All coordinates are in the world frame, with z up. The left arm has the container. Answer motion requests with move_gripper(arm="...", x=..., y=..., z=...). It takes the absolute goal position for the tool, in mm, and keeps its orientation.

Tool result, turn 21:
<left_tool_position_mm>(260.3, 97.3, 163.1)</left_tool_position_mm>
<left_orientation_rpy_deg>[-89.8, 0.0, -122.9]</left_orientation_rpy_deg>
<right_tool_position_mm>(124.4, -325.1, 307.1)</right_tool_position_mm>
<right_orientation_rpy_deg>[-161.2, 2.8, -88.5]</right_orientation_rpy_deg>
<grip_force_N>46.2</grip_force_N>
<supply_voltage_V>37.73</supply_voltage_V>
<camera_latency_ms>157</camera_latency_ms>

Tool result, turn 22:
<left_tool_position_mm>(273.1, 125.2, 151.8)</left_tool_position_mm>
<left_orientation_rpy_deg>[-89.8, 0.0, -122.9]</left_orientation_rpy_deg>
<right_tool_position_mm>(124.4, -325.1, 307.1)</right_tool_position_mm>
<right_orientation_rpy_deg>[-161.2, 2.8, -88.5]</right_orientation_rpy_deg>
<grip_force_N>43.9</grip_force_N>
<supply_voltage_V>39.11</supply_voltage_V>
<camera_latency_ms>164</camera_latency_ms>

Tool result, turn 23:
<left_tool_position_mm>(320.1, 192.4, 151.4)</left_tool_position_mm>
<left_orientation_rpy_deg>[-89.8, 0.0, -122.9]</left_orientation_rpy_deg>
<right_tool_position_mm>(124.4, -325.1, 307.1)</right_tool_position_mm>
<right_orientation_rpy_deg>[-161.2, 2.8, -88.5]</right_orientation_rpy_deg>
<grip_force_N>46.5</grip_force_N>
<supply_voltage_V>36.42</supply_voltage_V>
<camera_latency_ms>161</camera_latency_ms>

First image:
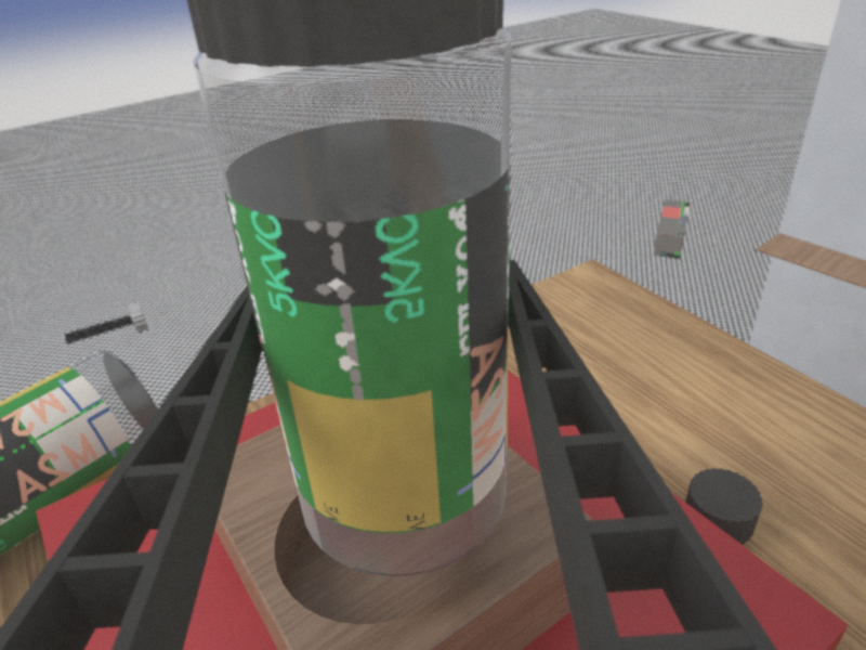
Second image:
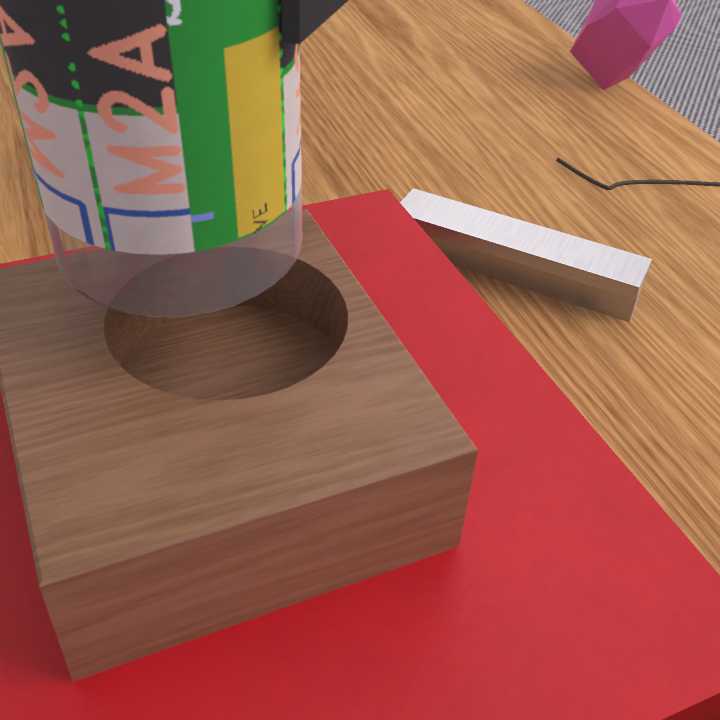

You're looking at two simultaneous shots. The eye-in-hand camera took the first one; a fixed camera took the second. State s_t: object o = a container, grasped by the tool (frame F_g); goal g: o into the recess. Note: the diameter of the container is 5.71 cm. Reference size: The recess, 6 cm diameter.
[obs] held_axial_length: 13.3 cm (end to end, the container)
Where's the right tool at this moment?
(124.4, -325.1, 307.1)
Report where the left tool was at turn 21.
(260.3, 97.3, 163.1)
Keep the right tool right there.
move_gripper(arm="right", x=124.4, y=-325.1, z=307.1)
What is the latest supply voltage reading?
36.42 V
